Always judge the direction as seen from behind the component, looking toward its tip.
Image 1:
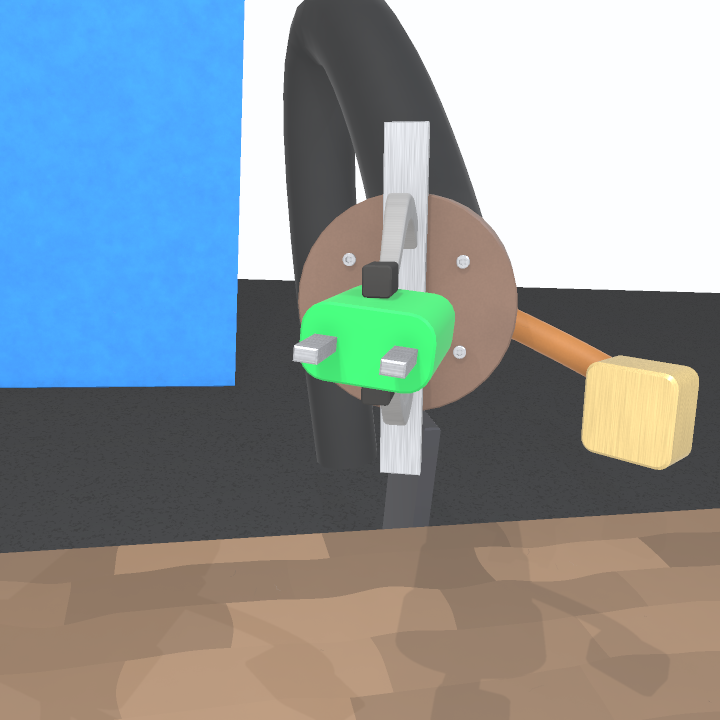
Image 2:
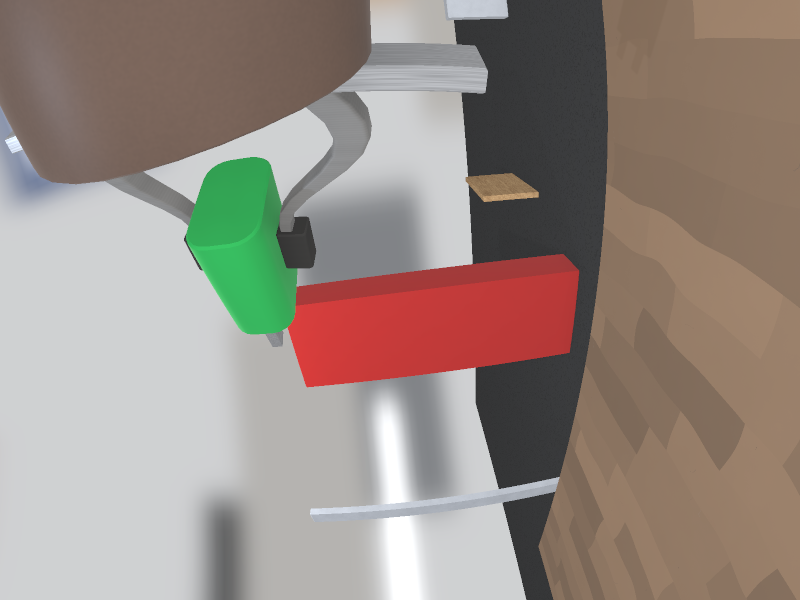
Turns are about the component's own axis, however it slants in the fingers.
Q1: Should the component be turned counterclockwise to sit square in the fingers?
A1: no
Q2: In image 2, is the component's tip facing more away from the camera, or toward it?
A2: away
